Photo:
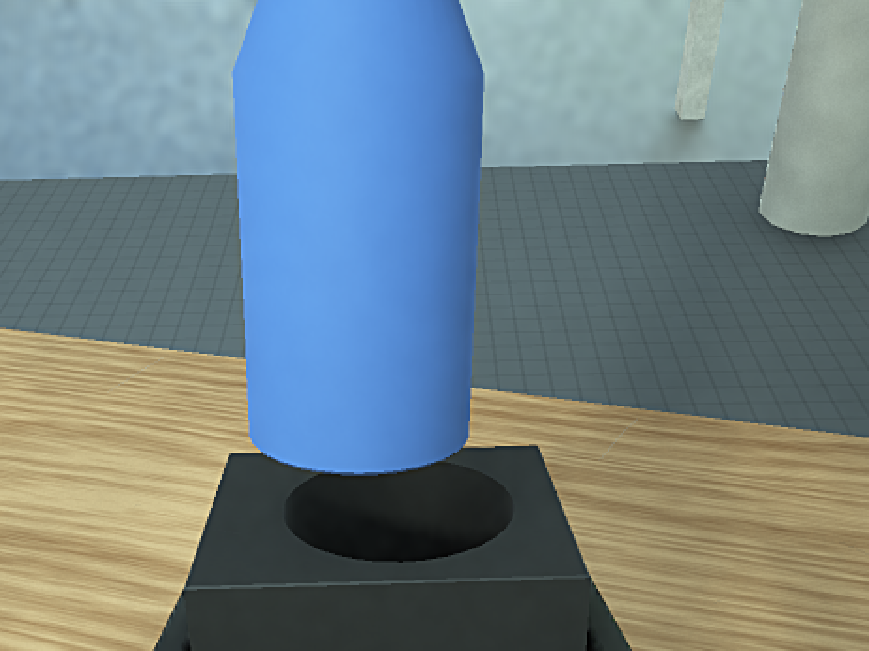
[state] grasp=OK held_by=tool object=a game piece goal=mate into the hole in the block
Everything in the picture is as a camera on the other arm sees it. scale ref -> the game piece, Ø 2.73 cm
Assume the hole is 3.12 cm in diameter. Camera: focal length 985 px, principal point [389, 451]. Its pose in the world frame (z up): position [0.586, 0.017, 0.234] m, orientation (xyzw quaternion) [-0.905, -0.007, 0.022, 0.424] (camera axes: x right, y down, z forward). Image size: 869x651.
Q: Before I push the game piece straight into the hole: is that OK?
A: Not yet. Move the game piece 4.7 mm right and 5.4 mm away from the camera. Then guide it straight in.
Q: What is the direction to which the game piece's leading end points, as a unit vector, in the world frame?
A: [-0.03, -0.31, -0.95]
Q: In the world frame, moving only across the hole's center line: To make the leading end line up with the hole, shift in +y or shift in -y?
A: +y
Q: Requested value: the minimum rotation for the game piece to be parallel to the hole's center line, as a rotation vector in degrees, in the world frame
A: [1, -2, 1]
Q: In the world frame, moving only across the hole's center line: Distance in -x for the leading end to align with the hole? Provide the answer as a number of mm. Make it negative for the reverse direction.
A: -4.4
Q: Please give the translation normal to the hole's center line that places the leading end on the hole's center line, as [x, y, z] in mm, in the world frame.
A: [4.4, 5.5, -1.6]
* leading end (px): [359, 433]
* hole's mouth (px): [398, 504]
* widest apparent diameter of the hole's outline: 231 px
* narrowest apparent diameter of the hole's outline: 103 px
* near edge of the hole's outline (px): [402, 561]
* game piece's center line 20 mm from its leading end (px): [359, 274]
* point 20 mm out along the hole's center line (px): [395, 363]
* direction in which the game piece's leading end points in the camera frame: [-0.01, 0.93, 0.38]
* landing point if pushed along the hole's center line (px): [363, 524]
